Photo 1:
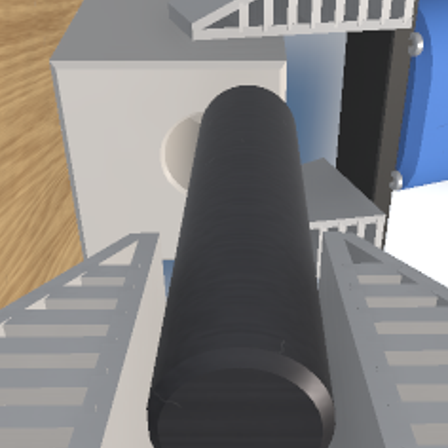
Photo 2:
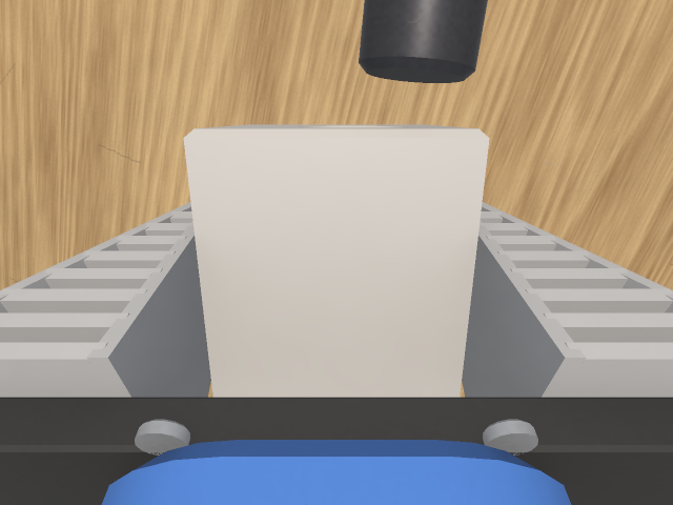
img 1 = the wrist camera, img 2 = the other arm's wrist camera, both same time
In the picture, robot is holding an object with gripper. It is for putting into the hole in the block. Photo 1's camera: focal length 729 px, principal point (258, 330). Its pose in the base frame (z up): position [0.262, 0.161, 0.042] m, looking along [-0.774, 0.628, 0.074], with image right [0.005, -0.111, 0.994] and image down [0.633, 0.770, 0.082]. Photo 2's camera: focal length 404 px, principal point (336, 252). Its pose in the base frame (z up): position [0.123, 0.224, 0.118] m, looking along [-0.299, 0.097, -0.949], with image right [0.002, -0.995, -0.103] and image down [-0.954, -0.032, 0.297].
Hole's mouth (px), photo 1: (209, 158)
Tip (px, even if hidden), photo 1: (248, 131)
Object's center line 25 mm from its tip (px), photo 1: (246, 184)
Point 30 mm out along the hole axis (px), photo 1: (204, 236)
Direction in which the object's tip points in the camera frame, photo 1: [0.00, -0.56, 0.83]
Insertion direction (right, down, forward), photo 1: [-0.02, -0.63, 0.77]
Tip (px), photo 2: (414, 76)
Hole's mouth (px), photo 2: (353, 126)
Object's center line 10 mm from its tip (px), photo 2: (424, 5)
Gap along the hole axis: 7.8 mm
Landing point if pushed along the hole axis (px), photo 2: (411, 127)
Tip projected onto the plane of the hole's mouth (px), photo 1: (247, 115)
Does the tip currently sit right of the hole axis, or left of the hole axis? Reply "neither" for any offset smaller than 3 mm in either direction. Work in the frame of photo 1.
Right
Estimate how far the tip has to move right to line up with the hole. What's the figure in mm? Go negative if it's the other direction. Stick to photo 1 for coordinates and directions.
-7.5
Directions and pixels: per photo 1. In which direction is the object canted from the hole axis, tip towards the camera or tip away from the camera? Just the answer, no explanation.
Away
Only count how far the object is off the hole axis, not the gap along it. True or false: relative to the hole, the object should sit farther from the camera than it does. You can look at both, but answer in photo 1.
True
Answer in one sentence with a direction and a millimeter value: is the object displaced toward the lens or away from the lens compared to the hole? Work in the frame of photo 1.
It is displaced 9.6 mm toward the lens.
